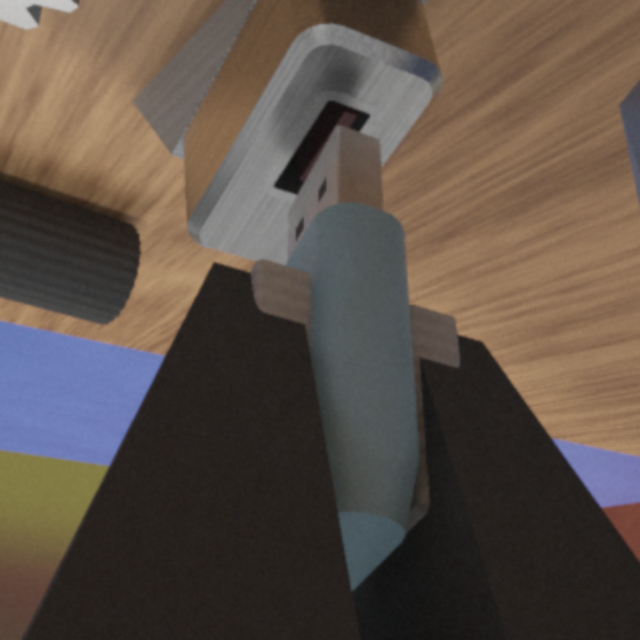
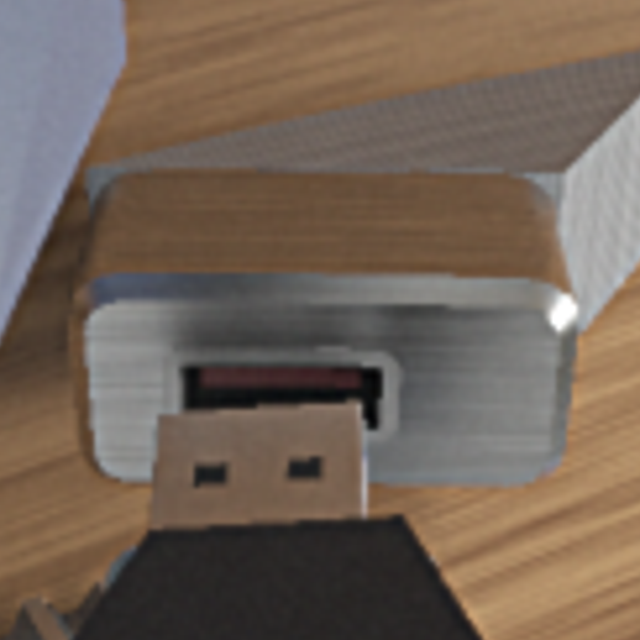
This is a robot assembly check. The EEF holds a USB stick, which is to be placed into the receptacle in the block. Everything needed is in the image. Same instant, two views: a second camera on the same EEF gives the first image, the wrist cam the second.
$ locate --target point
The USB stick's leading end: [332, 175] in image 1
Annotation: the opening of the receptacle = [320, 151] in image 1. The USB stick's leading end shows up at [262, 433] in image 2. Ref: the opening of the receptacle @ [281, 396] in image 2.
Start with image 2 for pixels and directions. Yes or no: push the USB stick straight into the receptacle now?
No. Swing the USB stick's back end 6° nearer to the camera, pivoting on its tip. Turn it 4° clockwise, as seen from its back end. Shift the USB stick 1.0 mm to the right. Then slide it straight in.

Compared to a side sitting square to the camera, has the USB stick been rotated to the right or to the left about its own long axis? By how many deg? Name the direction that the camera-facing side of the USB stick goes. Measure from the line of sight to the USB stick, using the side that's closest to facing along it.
6° left
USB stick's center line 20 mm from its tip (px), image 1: [334, 333]
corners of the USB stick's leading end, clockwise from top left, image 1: [337, 122], [381, 138], [328, 224], [287, 211]
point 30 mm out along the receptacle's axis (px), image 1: [359, 396]
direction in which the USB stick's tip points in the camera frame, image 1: [0.00, -0.79, 0.62]
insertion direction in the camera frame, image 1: [-0.11, -0.80, 0.59]
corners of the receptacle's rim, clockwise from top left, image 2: [179, 363], [382, 365], [380, 429], [182, 427]
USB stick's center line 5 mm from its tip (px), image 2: [261, 492]
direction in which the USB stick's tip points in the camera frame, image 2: [0.00, -0.79, 0.62]
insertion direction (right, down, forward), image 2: [0.02, -0.71, 0.70]
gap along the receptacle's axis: 4.3 mm
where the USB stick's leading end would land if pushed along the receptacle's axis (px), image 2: [264, 392]
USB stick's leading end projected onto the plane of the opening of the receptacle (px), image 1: [327, 145]
